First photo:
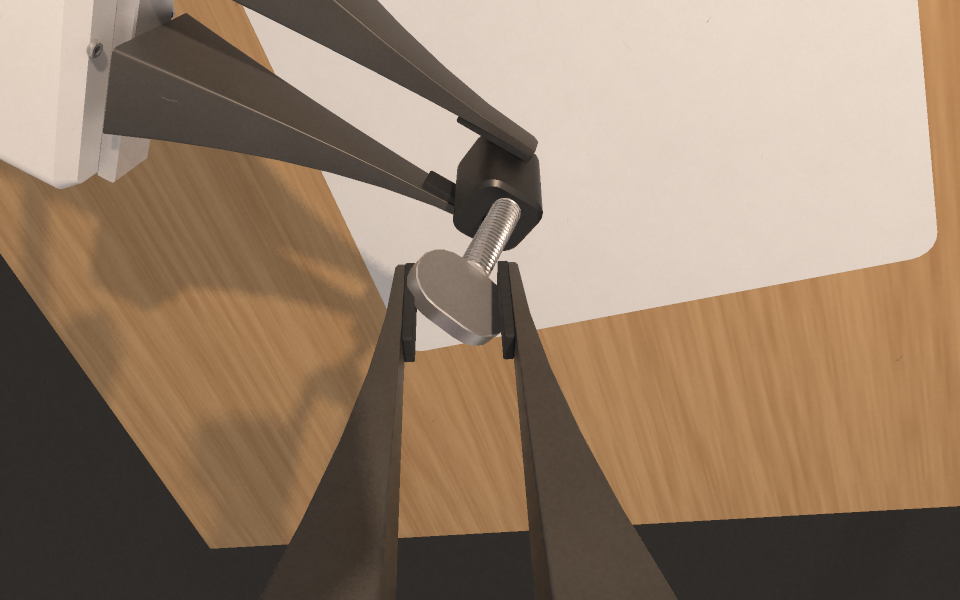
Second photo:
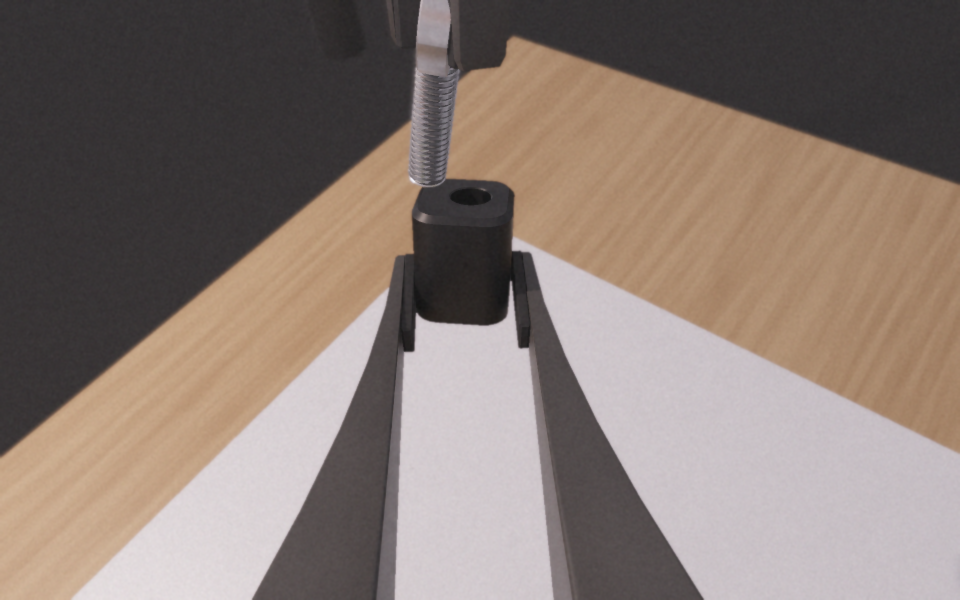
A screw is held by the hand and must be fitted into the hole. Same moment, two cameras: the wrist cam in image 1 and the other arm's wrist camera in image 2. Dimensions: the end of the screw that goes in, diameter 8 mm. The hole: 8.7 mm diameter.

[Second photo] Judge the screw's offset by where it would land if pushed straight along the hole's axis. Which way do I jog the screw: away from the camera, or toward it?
away
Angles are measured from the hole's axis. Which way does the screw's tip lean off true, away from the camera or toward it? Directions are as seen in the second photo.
Away
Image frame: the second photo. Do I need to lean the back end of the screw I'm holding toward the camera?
No.
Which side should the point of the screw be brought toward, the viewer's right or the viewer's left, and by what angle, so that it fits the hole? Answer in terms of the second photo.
The viewer's right, 6°
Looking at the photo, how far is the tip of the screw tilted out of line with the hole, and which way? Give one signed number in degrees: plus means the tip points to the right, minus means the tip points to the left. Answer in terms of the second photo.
-6°
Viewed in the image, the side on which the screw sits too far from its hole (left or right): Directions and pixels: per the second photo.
Left
